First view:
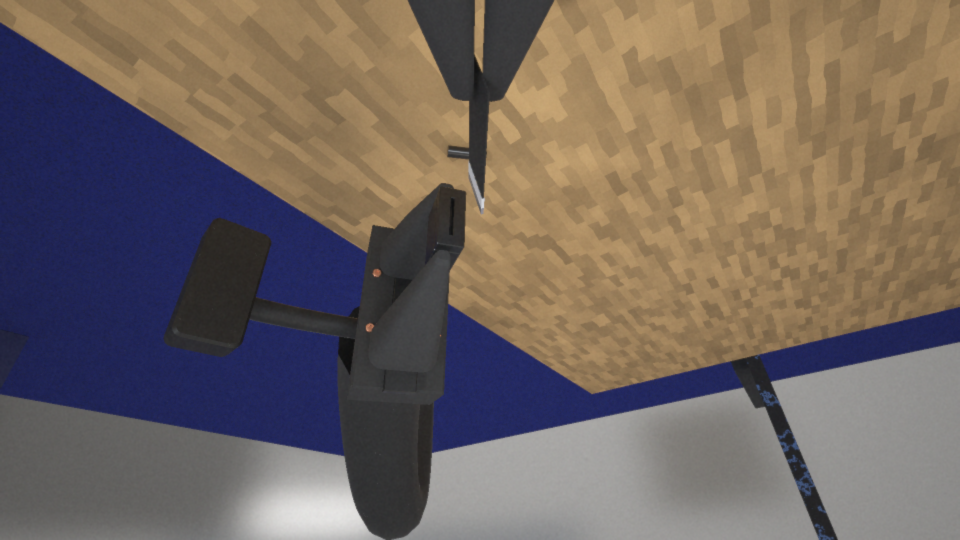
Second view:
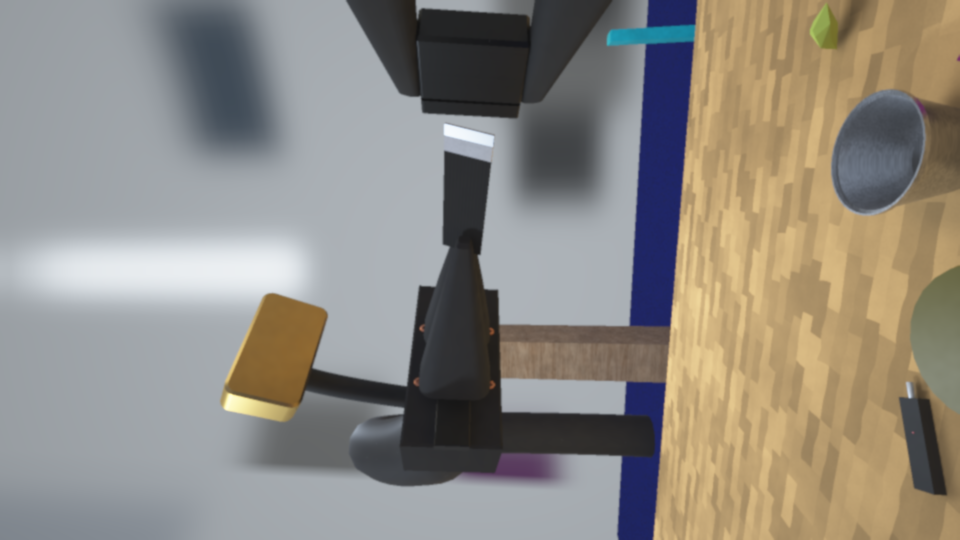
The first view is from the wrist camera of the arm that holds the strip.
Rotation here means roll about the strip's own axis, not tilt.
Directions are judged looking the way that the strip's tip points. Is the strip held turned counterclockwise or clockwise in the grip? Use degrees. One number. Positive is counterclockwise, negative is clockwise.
+17
